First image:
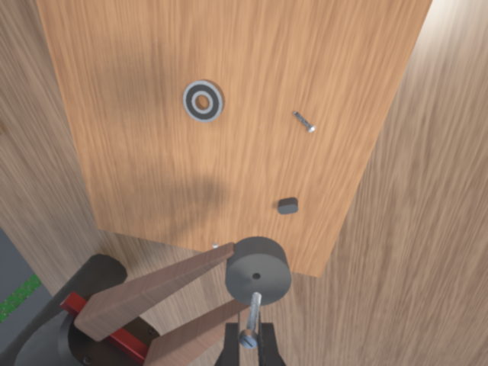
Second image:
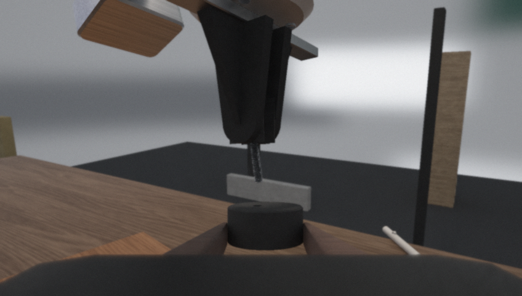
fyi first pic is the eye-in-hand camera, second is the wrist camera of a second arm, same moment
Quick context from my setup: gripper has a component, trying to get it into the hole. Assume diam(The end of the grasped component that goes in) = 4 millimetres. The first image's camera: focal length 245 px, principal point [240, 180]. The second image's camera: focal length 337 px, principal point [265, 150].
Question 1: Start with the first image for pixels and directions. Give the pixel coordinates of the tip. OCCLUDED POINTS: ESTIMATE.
[257, 295]
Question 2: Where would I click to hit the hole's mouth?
[256, 276]
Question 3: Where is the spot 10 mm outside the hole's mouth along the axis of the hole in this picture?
[257, 291]
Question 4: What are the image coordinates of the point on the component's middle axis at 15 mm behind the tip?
[251, 323]
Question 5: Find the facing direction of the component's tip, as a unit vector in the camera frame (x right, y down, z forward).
[0.21, -0.37, 0.90]
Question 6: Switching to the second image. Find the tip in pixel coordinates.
[258, 181]
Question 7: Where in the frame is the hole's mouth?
[257, 205]
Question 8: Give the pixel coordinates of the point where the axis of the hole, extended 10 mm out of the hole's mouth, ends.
[257, 184]
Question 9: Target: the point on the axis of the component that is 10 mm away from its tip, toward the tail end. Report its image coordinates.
[256, 160]
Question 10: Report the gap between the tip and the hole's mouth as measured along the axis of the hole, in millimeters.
11.3 mm
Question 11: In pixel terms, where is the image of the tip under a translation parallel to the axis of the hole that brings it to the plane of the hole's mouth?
[258, 205]
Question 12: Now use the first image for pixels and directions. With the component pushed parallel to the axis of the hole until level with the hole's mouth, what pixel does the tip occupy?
[255, 278]
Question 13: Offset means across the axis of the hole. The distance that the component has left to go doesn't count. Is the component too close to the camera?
No.
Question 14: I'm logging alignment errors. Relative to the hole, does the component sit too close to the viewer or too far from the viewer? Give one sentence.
It sits too far from the viewer.
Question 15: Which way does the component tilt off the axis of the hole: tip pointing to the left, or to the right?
right
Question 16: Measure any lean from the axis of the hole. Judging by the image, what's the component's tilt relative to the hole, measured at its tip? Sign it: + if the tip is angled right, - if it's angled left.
12.3°
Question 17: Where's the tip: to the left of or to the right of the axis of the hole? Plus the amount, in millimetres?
left, 0.5 mm
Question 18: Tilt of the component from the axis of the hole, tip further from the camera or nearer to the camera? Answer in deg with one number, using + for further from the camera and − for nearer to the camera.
-0.1
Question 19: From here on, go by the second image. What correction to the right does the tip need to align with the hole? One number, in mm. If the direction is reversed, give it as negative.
-0.6
